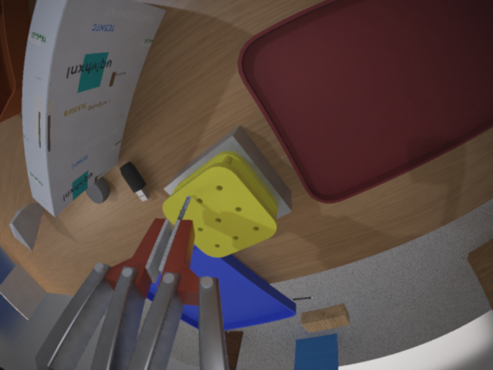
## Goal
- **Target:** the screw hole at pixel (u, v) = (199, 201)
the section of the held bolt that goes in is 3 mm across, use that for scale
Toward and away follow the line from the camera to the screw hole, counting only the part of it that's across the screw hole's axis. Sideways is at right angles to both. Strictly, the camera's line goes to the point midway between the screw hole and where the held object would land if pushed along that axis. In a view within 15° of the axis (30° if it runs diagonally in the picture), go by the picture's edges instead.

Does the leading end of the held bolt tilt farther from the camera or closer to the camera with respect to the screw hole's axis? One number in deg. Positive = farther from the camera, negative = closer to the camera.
-17
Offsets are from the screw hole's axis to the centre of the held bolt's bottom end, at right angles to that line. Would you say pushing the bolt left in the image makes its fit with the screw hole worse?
Yes
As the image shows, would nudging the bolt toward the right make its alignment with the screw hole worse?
No
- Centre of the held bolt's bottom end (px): [189, 196]
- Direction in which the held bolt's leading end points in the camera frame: [0.20, -0.76, 0.62]
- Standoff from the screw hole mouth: 2.4 mm
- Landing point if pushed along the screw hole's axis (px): [190, 194]
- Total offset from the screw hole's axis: 6.8 mm
